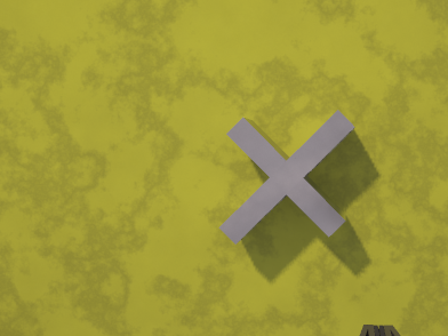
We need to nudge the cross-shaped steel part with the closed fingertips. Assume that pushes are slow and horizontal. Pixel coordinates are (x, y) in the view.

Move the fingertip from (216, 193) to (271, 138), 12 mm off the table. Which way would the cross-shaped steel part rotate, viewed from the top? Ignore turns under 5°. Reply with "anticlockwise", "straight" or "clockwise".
clockwise
